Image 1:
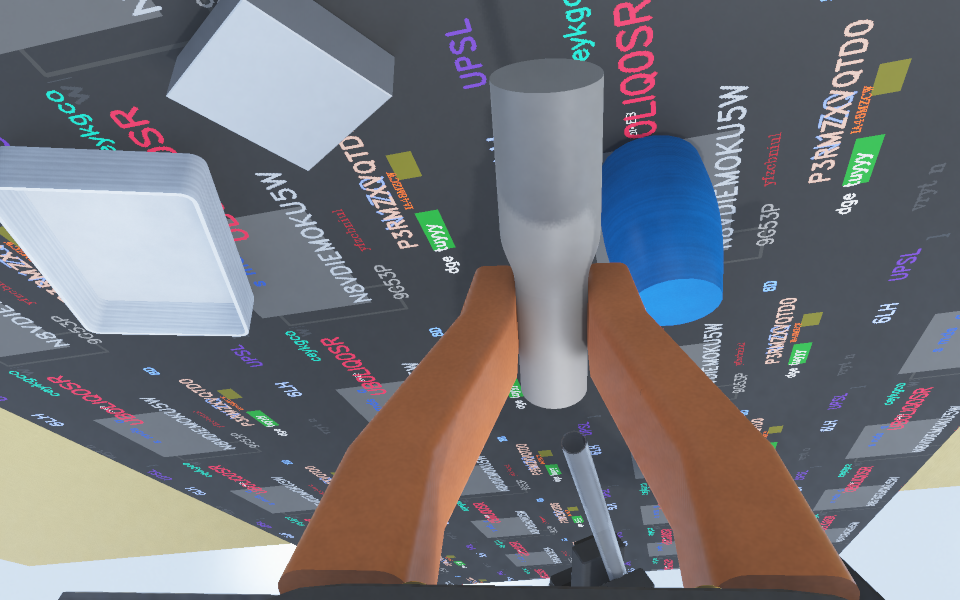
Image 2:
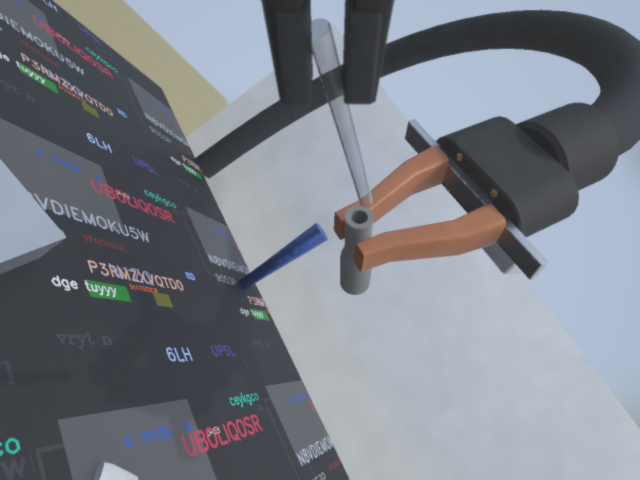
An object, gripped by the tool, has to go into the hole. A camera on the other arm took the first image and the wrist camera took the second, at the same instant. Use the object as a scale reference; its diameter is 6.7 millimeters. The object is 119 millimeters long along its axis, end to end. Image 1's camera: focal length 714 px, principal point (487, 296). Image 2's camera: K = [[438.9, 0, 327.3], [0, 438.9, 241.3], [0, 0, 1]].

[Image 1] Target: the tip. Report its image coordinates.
(573, 442)
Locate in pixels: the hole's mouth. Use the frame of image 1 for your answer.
(553, 386)
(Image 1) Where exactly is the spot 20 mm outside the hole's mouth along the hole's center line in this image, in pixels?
(555, 445)
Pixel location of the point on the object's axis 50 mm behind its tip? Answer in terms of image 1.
(599, 519)
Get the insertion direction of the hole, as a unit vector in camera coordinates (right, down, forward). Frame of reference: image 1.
[-0.07, -0.83, -0.55]
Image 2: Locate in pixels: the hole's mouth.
(359, 217)
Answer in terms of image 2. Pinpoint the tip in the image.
(366, 201)
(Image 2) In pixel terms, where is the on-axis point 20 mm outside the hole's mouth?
(361, 193)
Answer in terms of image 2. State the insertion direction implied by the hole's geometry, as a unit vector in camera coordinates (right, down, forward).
[0.02, 0.55, 0.83]
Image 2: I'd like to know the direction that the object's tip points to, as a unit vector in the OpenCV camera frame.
[0.19, 0.29, 0.94]
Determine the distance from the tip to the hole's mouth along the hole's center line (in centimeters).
1.88 cm
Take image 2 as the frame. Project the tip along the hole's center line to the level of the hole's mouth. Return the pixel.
(364, 222)
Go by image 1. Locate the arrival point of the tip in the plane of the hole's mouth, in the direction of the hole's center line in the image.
(573, 386)
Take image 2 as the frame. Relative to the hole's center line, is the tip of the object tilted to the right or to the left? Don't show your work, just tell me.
Right
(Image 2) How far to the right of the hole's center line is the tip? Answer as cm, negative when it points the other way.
0.28
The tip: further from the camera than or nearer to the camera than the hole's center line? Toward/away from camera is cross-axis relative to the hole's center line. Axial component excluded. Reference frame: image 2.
Nearer
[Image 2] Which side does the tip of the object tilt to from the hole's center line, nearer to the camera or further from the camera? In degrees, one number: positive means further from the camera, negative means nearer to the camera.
17.0
